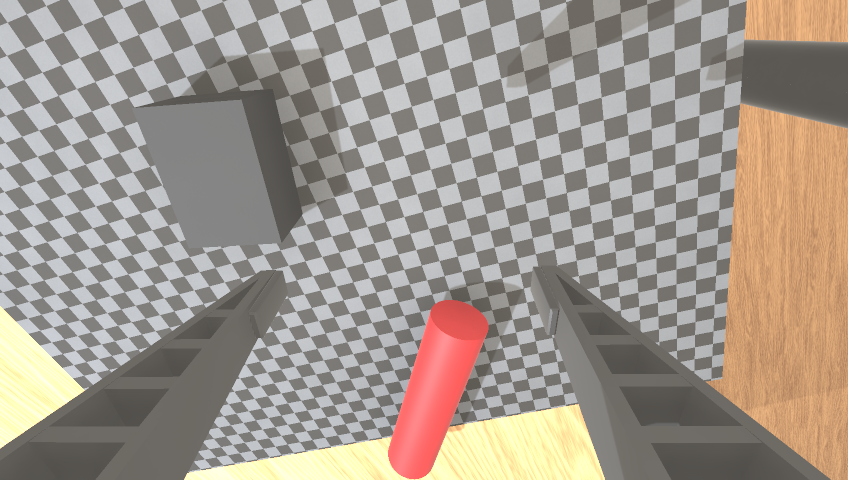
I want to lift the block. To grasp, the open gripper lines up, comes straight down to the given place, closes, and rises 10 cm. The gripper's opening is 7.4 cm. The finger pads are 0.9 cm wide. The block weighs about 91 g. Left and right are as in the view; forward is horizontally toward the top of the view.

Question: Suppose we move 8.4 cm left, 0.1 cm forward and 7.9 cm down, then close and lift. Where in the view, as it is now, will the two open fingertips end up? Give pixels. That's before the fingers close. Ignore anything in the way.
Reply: (169, 185) and (319, 181)

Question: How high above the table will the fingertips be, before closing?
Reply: 1.9 cm

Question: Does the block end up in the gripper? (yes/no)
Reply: yes

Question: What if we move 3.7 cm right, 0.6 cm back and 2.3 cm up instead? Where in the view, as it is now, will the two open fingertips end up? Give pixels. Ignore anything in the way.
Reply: (403, 354) and (699, 351)

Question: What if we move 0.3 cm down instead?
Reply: (289, 277) and (529, 273)
